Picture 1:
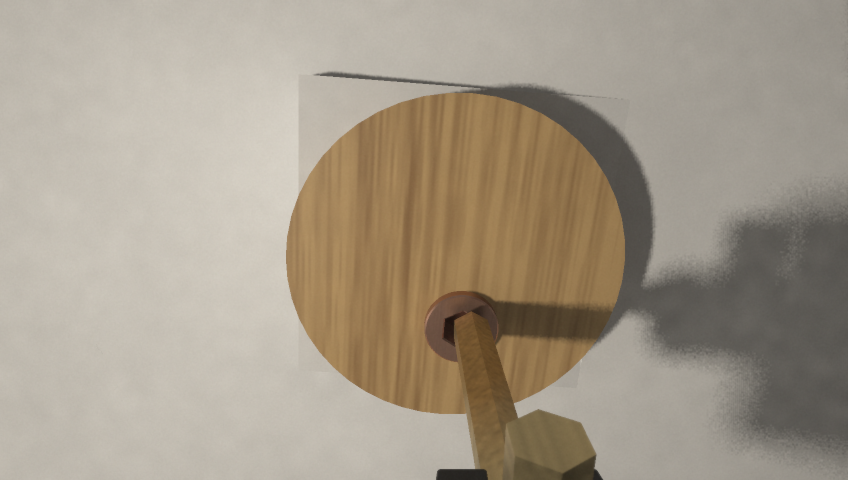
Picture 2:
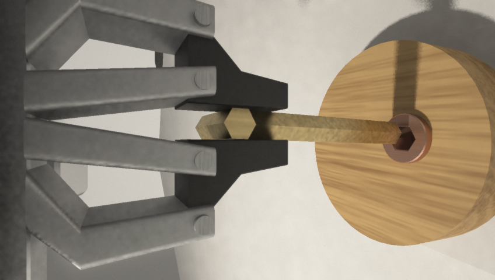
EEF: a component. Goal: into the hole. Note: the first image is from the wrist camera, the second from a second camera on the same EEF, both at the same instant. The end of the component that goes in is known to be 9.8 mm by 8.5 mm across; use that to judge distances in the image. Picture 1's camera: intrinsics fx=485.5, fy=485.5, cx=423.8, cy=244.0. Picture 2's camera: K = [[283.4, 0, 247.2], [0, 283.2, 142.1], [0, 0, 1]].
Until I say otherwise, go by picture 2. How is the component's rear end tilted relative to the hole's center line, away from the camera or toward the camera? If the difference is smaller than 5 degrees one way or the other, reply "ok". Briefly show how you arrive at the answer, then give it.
If it were straight, the component would be seen about 40° from end-on
It's seen about 37° from end-on
Its rear end leans 40 - 37 = 3° toward the camera, so its tip points away from the camera
=> ok
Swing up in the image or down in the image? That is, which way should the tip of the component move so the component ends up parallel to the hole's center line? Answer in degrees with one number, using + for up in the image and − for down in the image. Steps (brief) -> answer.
Tip at [391, 133]
50 mm back along its center line: [285, 127]
If it were straight, that would be at [282, 131]
The difference has a component of 3.7 px up in the image
At about 3.09 px/mm, that's 3.7 / 3.09 = 1.2 mm
Its rear end leans asin(1.2 / 50) = 1° that way, so its tip points down in the image
=> 1
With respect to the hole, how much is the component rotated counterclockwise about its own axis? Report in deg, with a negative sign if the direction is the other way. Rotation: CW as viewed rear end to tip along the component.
4
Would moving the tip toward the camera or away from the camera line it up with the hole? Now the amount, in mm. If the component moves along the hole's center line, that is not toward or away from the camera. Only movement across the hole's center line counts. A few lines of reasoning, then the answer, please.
Picture 2: tip at [391, 133], hole at [402, 138]
Picture 1: tip at [470, 327], hole at [461, 330]
Let g be the gap along the axis, d the offset away from picture 2's camera, and s the offset downward in picture 2
s ≈ -1.9 mm
In picture 2 it looks 3.8 mm out along the axis: 0.61 g + 0.79 d + 0.01 s = 3.8
In picture 1 it looks -0.3 mm out along the axis: 0.45 g - 0.87 d - 0.18 s = -0.3
Solving: g = 3.2 mm, d = 2.4 mm
=> Toward, 2.4 mm
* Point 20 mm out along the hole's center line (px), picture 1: [468, 370]
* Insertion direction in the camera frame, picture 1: [0.00, -0.29, 0.96]
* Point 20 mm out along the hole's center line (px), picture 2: [363, 138]
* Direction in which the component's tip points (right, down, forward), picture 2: [0.90, 0.02, 0.44]
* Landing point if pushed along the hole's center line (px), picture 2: [396, 133]
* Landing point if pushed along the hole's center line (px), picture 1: [469, 322]
